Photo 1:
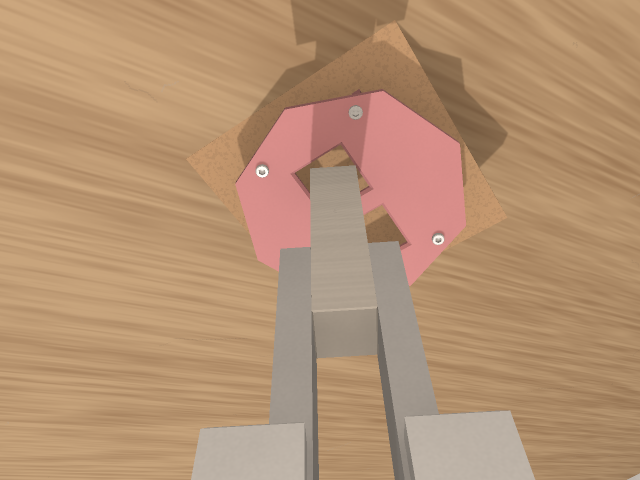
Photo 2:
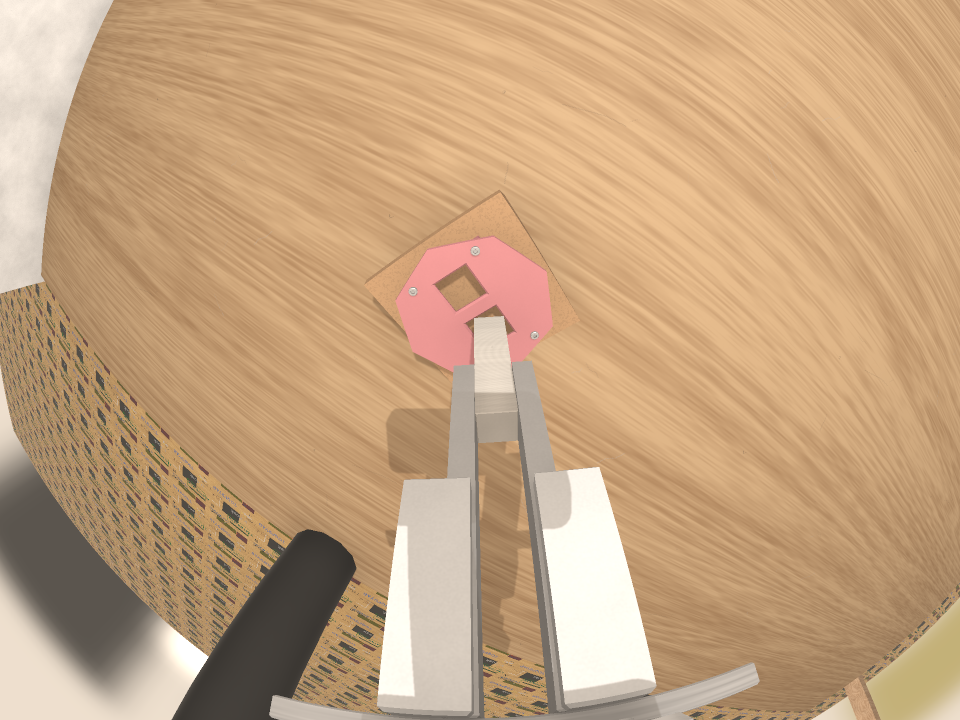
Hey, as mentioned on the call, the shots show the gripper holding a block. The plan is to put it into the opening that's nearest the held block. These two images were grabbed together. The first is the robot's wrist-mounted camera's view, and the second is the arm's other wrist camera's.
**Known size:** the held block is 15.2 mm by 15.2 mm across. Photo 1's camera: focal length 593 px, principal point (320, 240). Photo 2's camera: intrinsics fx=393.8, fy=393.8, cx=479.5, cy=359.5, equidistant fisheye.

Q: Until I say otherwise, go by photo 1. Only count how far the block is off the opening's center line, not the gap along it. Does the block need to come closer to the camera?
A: Yes.
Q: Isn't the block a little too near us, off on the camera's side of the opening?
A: No
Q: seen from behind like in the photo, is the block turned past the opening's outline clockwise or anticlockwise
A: clockwise
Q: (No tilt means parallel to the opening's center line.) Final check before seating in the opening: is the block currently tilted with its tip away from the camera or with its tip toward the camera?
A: It is tilted with its tip 2° toward the camera.
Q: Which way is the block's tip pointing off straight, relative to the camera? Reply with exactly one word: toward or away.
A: toward
